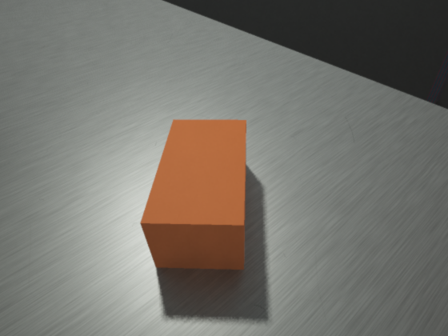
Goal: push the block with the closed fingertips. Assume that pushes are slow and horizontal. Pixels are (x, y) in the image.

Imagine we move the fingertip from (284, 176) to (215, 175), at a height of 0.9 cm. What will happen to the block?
It slides, and turns counterclockwise by about 25° (seen from above).
